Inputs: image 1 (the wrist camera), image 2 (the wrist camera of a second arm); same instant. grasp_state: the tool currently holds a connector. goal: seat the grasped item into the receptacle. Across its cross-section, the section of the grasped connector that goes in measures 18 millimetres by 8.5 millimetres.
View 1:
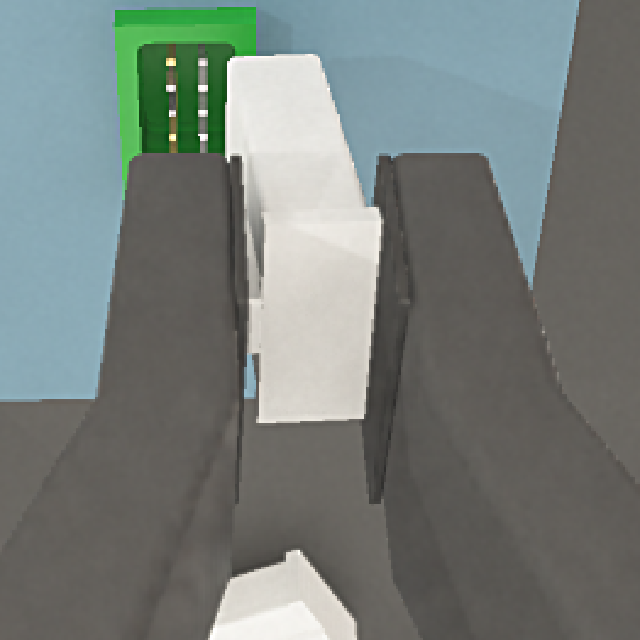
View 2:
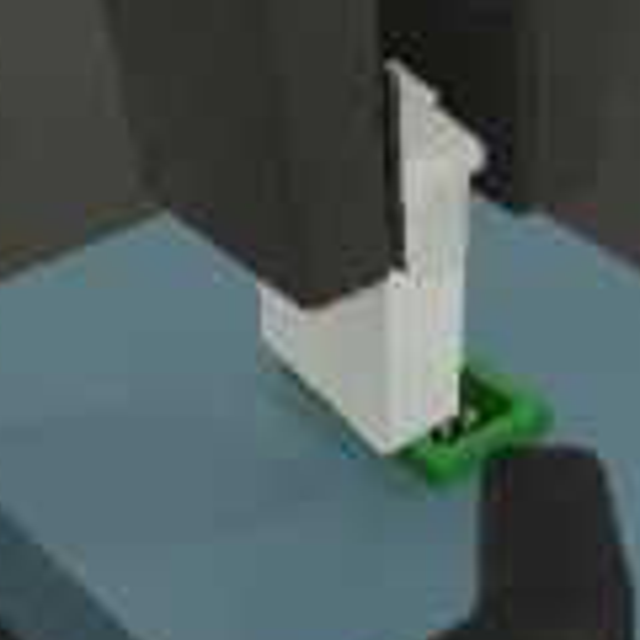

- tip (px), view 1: (270,140)
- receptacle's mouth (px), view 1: (187,122)
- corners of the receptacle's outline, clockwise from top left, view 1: (135,43), (235,41), (235,195), (143,196)
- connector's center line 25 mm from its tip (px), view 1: (308,290)
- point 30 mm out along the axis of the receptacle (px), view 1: (187,340)
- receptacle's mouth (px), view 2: (414,378)
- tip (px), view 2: (358,374)
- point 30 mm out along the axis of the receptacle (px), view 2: (410,85)
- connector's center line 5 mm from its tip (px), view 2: (358,333)
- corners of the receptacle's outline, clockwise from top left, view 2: (311,352), (389,314), (521,406), (442,448)
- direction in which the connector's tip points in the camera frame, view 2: [-0.02, 0.69, 0.73]
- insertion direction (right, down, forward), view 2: [0.01, 0.80, 0.60]
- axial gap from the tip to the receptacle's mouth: 5.4 mm
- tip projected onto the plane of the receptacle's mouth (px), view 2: (360,423)
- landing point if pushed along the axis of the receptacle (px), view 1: (268,105)
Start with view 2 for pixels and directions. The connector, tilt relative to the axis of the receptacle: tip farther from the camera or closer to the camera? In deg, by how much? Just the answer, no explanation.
farther, 10°
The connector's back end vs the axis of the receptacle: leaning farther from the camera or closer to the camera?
closer
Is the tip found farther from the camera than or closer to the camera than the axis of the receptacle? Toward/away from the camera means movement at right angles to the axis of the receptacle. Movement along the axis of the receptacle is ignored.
closer
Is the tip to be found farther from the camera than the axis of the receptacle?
no
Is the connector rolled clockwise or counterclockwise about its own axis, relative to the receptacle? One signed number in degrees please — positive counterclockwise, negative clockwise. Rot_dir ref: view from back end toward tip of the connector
-2
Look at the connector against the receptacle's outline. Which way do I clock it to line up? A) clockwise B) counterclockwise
B
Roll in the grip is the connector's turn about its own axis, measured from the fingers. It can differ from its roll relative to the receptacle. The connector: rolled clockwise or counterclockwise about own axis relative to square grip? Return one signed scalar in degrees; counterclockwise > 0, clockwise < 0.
0
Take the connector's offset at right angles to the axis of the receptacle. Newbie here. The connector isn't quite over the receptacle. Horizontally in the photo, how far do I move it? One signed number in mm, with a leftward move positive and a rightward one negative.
-5.0 mm
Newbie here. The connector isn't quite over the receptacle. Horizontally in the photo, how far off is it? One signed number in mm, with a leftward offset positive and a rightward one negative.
+5.0 mm
